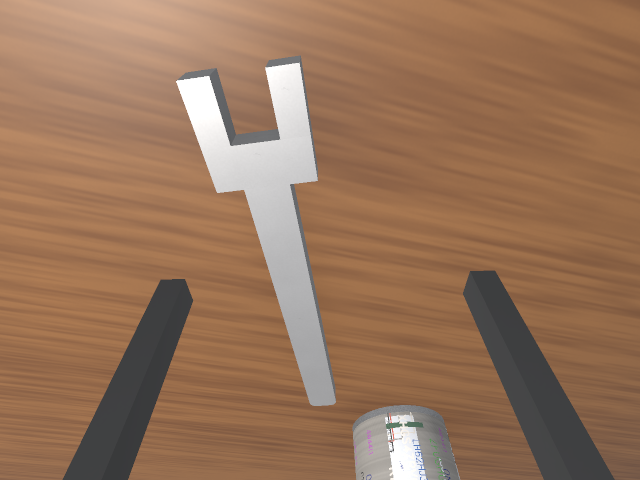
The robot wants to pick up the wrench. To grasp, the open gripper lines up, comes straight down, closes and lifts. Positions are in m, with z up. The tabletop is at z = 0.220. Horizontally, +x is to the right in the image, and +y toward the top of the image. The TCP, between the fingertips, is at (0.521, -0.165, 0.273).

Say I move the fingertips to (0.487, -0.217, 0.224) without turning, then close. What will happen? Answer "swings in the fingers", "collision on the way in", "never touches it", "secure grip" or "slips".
secure grip
